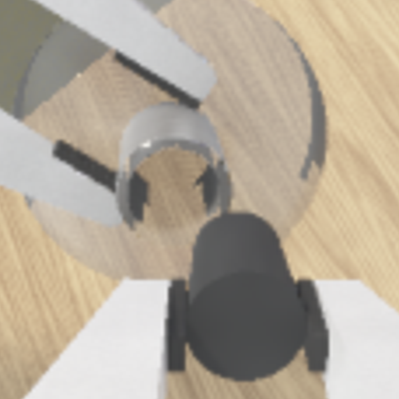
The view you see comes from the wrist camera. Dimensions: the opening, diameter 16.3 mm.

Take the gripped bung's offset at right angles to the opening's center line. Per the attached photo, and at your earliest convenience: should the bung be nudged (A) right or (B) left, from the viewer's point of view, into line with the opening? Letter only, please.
B

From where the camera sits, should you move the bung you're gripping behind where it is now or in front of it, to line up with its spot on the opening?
In front

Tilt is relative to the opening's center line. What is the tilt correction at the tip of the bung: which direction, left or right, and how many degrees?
Left, 3°
